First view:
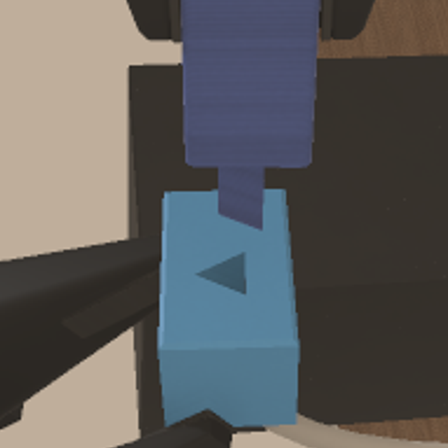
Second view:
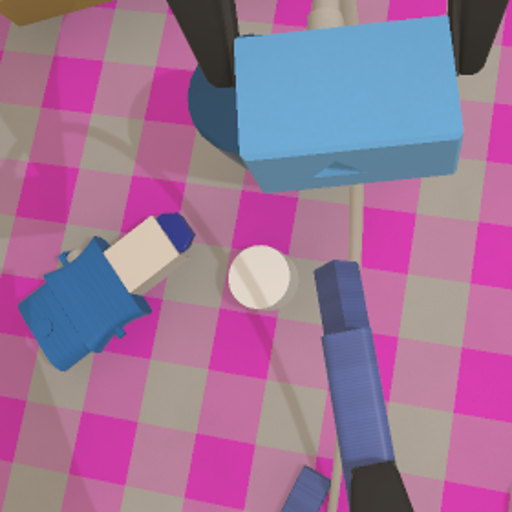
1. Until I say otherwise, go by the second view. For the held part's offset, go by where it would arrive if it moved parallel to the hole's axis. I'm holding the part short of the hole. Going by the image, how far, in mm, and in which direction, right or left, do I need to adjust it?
1.4 mm, right
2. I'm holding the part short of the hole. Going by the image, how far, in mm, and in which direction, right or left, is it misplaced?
1.4 mm, left
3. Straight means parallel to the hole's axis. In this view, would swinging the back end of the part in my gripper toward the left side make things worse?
No
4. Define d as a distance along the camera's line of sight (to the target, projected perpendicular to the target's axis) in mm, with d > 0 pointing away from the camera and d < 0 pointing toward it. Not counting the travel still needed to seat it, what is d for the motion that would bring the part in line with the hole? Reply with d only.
-2.5
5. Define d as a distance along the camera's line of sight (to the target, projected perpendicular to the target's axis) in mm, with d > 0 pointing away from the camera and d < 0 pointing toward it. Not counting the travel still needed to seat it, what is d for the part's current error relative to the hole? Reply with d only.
2.5
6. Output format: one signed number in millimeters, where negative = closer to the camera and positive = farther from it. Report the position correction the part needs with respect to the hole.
-2.5
